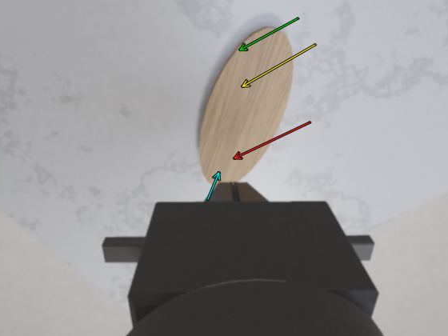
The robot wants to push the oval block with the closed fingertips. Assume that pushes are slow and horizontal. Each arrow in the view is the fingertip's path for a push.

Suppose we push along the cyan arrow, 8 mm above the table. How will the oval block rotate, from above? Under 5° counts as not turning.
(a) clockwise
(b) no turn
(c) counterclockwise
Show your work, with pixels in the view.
The push goes from (207, 199) to (218, 172).
In the view, it goes mostly up.
The center of mass is at (243, 114).
The push's line passes through the center of mass.
Pushing up, through the center of mass, slides it with almost no turn.
Answer: b
